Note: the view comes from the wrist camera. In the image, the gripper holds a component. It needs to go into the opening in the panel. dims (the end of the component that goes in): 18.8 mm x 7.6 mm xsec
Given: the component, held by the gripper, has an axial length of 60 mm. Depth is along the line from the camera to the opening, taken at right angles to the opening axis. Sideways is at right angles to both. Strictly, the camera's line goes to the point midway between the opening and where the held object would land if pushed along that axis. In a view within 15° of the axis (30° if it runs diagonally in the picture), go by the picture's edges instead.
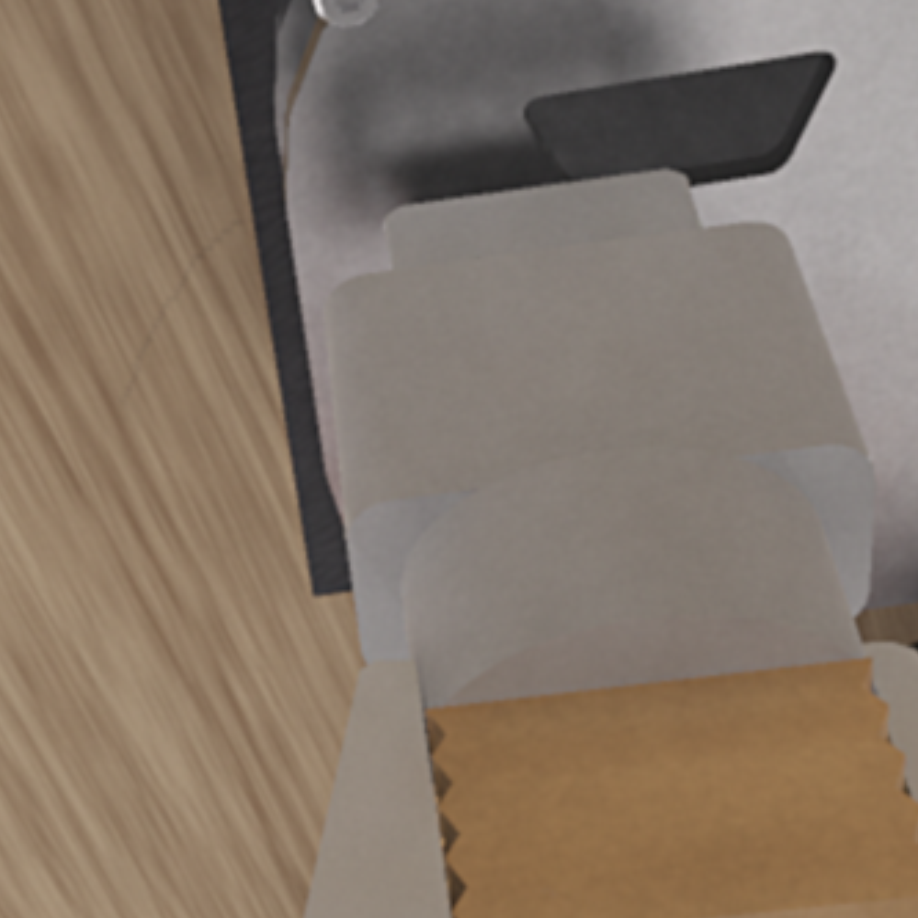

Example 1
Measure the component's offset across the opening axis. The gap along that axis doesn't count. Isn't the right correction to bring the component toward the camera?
Yes
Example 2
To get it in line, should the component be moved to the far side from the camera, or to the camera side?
To the camera side, 1 mm.
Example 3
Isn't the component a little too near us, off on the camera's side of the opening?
No
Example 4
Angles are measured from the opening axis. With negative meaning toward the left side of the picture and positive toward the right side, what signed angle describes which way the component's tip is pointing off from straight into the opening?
+2°
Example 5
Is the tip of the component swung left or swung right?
It's swung right.
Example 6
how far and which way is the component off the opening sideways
10 mm left
